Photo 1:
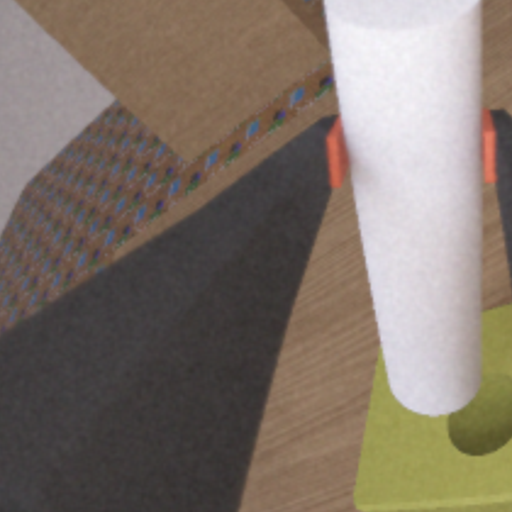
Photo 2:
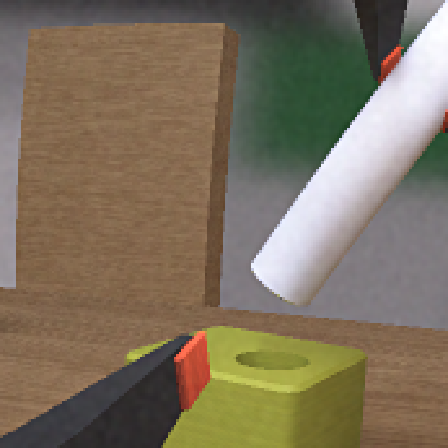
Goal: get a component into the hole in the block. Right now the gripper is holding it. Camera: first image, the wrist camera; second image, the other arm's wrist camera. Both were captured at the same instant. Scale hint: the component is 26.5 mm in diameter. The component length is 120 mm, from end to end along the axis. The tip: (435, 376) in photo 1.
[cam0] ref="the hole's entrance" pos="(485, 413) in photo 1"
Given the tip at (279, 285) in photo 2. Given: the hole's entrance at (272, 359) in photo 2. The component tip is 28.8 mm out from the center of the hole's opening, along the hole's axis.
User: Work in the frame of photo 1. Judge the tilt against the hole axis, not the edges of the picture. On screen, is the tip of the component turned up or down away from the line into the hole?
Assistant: down
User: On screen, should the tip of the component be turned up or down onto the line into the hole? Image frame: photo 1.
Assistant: up
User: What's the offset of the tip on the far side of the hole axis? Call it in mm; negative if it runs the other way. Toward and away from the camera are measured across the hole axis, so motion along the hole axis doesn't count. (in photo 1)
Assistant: -1.1
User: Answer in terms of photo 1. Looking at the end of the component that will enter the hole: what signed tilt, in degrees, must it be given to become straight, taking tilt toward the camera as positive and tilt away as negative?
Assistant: 23°
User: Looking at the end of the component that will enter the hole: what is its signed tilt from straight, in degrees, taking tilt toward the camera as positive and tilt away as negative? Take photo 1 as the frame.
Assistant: -23°
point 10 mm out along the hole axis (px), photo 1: (467, 401)
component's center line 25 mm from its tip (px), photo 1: (430, 327)
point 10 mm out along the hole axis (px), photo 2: (273, 334)
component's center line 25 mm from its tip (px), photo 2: (317, 232)
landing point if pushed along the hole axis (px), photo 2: (274, 360)
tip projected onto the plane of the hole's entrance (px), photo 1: (488, 413)
